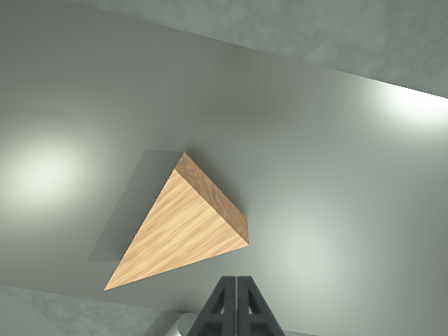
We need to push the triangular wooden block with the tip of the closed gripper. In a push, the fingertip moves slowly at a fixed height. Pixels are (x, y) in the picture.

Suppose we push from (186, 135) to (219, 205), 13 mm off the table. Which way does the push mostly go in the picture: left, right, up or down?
down

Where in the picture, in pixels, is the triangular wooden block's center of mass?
(178, 225)

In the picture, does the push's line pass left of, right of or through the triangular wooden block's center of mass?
Right of it

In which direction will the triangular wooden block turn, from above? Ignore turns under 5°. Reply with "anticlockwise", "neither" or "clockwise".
clockwise
